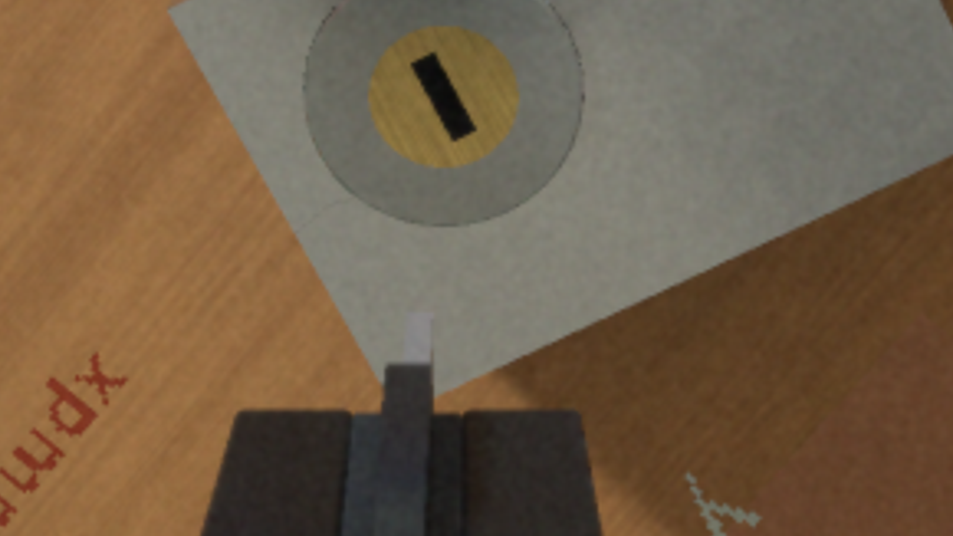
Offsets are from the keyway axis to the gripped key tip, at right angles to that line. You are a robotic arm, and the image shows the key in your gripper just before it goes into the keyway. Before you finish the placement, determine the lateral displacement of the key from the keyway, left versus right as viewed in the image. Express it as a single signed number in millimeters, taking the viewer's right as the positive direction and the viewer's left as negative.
-1.0 mm
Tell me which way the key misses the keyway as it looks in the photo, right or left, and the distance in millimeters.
Left, 1.0 millimeters
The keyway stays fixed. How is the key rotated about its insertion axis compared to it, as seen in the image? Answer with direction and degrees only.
clockwise 27 degrees
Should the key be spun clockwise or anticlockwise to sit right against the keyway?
anticlockwise
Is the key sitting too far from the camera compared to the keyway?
Yes
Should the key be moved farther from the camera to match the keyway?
No
